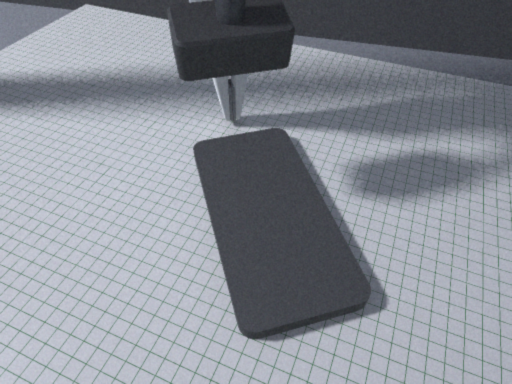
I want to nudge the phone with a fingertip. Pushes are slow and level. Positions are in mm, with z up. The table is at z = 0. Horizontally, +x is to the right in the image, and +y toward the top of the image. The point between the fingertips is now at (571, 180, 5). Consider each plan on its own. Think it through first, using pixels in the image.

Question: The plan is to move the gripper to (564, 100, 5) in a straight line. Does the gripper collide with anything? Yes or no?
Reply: Path of the gripper's tip: (231, 116) to (214, 190)
Height above the table: 5 mm to 5 mm
After 24 mm, a finger hits the phone at (232, 135).
Answer: Yes

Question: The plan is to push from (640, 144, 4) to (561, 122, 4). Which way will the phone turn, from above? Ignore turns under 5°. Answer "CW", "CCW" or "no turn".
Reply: Center of mass: (267, 211)
Path: (325, 146) to (212, 168)
Looking along the push, its line passes 47 mm right of the center of mass.
Pushing on the right turns it counterclockwise.
Answer: CCW
